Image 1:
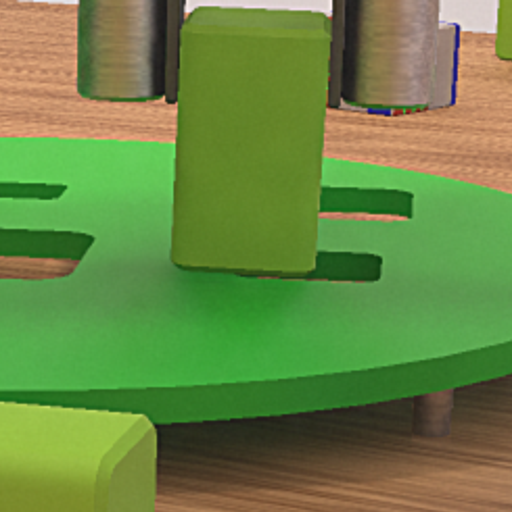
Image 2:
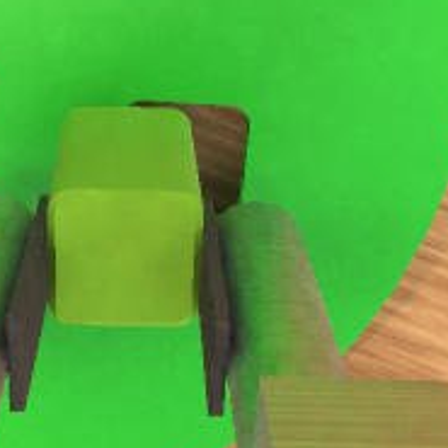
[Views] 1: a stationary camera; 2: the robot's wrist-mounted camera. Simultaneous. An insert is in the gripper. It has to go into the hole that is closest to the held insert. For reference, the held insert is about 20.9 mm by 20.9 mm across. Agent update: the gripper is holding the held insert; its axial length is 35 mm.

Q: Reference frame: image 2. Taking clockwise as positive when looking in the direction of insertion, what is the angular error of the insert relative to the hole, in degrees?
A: -2°

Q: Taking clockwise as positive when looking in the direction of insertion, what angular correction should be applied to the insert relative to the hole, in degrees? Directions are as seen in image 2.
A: 2°

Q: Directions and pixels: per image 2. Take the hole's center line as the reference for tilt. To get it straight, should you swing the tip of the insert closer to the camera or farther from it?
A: farther

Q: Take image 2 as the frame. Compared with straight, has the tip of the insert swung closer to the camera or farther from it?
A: closer

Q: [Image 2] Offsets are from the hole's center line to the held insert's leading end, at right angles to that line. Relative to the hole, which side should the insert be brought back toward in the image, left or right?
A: Right

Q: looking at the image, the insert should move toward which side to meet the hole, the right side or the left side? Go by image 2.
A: the right side
